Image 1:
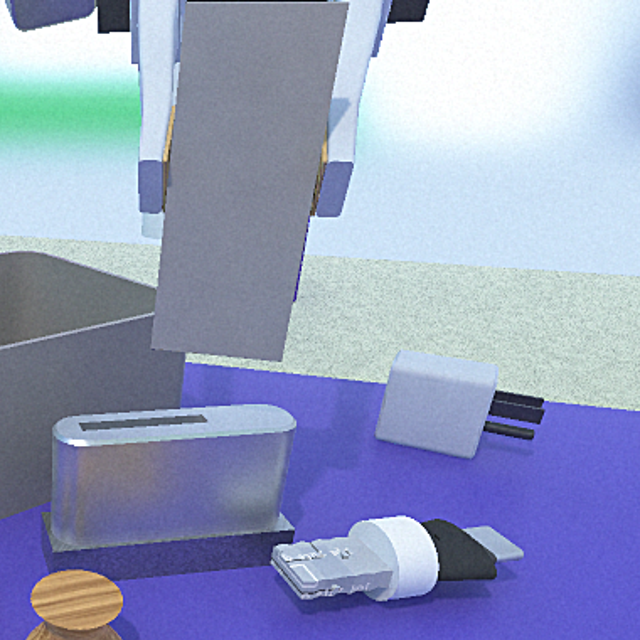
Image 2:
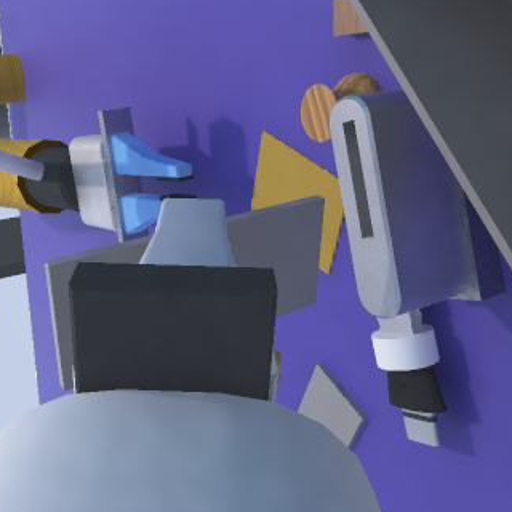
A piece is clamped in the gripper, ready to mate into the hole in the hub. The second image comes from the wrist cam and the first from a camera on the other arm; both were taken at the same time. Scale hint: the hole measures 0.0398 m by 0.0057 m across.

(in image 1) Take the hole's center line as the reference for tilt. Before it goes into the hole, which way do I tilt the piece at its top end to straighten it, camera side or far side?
Camera side

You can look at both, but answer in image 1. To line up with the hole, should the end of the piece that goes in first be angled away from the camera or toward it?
away

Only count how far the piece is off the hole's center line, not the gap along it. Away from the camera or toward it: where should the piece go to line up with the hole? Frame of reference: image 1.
Toward it

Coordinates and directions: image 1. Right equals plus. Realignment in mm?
-19 mm
